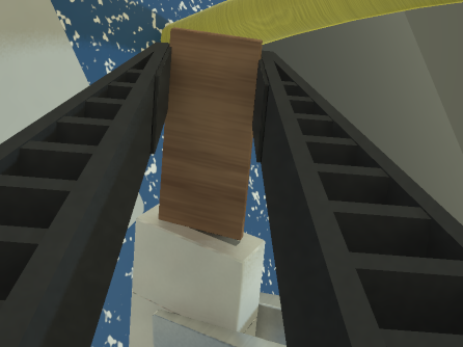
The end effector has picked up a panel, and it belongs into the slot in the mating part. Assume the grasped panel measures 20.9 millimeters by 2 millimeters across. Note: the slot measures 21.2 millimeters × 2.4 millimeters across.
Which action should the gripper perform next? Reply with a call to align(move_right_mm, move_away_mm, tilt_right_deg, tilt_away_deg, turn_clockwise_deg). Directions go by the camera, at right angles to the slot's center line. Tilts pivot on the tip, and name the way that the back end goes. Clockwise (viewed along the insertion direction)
align(-0.1, 0.1, 0, 0, 12)
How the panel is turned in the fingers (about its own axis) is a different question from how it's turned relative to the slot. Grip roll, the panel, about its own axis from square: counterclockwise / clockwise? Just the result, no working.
clockwise
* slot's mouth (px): (199, 228)
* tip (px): (200, 228)
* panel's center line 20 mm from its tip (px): (206, 149)
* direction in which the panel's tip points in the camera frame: [-0.08, 0.98, 0.20]
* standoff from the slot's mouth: 0.2 mm
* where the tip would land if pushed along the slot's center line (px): (199, 228)
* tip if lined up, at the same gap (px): (199, 228)
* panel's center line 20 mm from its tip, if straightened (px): (206, 149)
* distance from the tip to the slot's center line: 0.2 mm
